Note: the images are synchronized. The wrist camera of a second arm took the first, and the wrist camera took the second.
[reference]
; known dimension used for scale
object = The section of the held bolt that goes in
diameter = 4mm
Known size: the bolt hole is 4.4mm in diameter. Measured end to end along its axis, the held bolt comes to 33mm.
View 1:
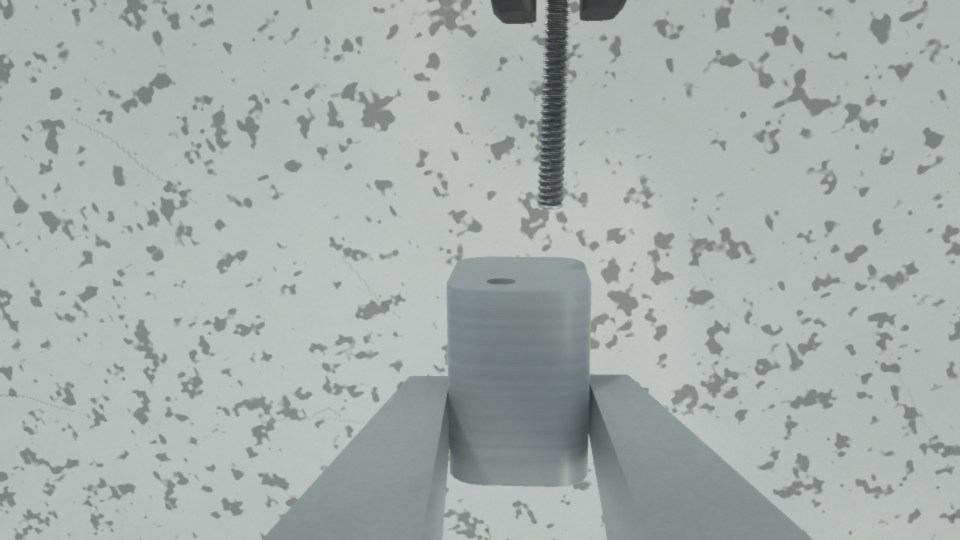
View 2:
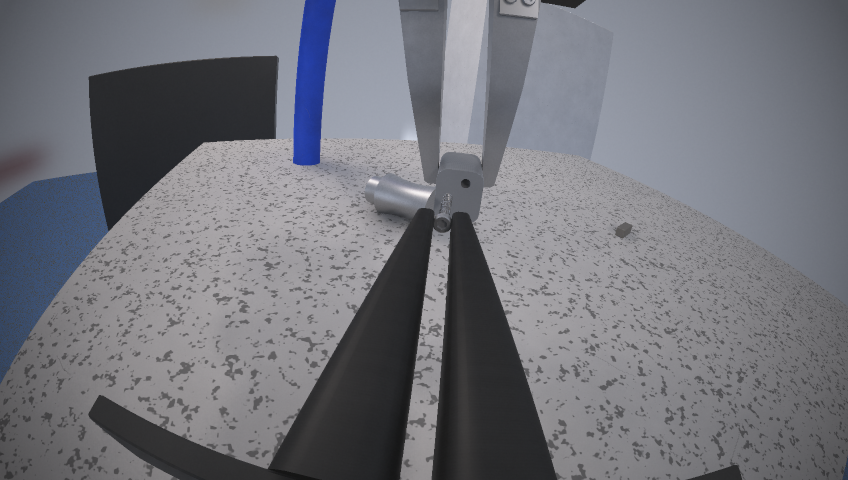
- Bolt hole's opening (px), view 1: (501, 281)
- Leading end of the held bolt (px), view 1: (550, 206)
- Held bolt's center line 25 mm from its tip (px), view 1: (556, 29)
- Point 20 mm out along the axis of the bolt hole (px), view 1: (500, 143)
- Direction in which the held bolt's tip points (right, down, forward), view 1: [-0.01, 0.95, 0.31]
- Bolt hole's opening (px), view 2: (465, 183)
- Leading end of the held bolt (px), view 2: (447, 197)
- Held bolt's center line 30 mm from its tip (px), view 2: (442, 221)
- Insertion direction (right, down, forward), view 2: [0.11, -0.49, 0.86]
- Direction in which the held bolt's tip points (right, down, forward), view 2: [0.12, -0.39, 0.91]
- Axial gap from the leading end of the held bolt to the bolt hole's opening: 10.6 mm
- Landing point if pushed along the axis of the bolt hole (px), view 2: (448, 188)
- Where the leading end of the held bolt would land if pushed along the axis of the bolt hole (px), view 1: (549, 276)

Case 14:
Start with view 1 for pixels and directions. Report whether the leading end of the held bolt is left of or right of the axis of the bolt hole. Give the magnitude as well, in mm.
Right, 7.1 mm

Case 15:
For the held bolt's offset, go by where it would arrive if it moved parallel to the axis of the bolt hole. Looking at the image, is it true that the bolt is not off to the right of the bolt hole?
No

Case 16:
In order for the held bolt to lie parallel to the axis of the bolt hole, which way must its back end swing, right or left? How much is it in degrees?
Left, 1 degree

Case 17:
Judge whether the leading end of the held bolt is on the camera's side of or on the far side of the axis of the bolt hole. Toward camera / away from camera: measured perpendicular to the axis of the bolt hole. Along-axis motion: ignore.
Far side

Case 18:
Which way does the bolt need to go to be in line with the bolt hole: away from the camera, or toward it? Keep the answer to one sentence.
It needs to go toward the camera.

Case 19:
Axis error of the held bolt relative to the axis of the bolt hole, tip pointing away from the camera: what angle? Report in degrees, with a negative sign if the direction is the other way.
7

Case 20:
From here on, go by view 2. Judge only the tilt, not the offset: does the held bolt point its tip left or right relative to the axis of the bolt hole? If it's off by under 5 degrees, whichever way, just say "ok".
ok

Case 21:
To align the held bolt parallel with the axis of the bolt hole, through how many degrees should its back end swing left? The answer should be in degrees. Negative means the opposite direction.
-1
